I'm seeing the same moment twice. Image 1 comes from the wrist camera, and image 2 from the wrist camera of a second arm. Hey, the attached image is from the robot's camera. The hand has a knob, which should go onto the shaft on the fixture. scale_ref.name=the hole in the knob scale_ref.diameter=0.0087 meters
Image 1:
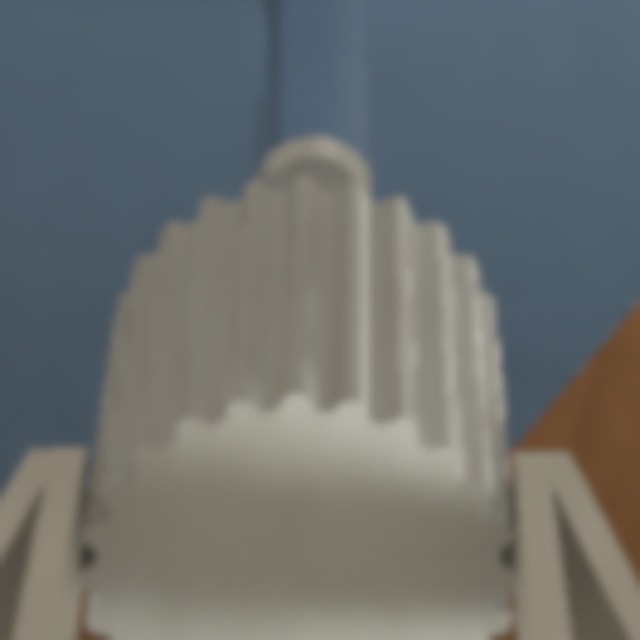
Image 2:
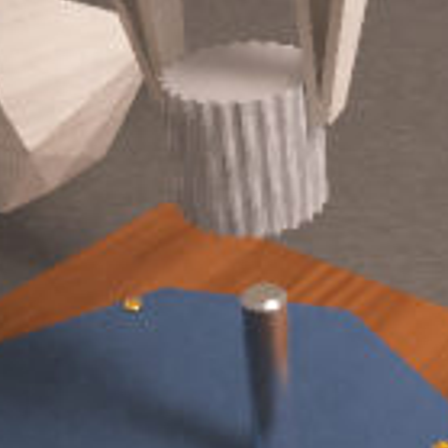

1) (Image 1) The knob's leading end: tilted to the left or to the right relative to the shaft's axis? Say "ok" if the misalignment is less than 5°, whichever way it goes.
ok
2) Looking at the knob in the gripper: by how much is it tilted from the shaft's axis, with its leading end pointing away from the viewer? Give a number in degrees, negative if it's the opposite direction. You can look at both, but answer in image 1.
-1.4
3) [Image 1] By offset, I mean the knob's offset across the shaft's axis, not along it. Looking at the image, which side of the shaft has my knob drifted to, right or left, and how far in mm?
Left, 0.6 mm
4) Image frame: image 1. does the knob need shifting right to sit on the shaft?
yes
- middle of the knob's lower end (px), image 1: [305, 341]
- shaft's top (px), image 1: [313, 195]
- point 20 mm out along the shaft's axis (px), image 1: [315, 353]
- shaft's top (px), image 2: [262, 292]
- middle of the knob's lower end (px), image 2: [253, 199]
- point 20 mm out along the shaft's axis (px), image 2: [255, 194]
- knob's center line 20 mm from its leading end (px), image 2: [241, 88]
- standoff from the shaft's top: 1.89 cm
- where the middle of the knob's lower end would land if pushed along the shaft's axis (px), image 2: [260, 291]
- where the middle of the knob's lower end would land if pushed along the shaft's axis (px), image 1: [304, 192]
